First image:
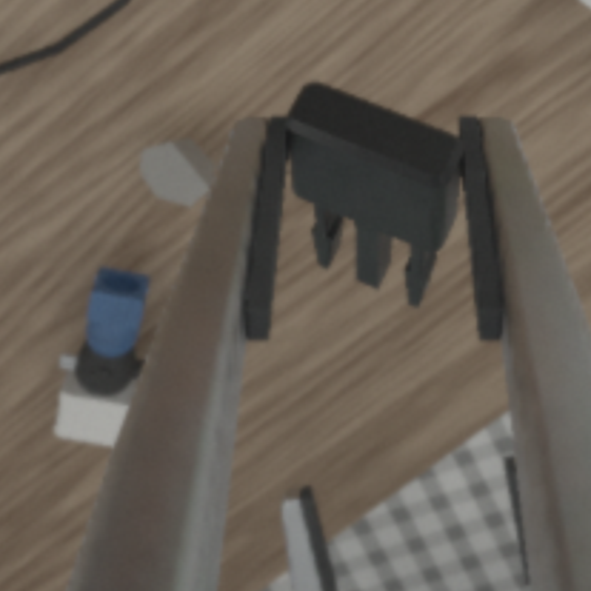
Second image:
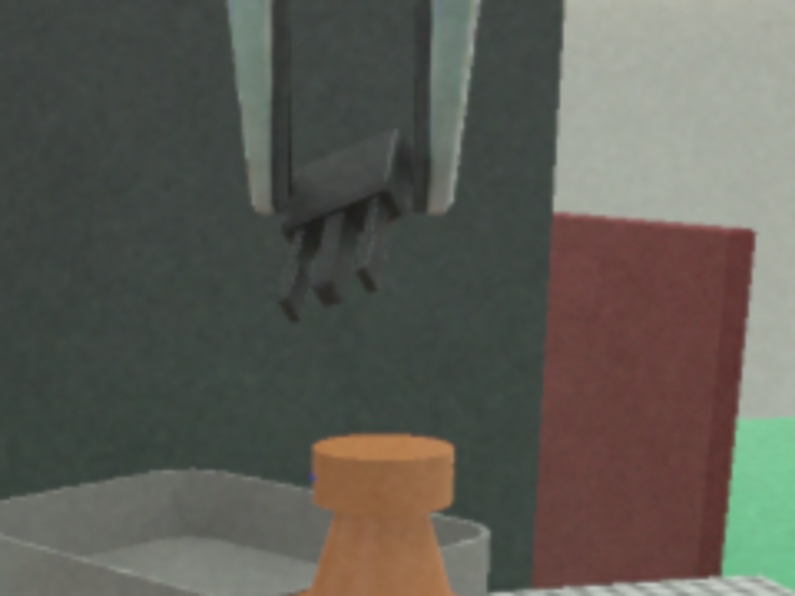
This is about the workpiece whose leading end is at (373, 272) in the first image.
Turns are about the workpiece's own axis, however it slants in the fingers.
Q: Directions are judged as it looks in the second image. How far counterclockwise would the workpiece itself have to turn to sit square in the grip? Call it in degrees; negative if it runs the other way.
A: -24
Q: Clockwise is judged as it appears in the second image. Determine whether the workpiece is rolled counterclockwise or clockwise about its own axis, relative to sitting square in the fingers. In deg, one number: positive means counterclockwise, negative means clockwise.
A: 24
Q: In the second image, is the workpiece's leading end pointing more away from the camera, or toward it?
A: Toward
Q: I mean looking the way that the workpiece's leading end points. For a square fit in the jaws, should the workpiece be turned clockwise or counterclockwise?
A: Counterclockwise
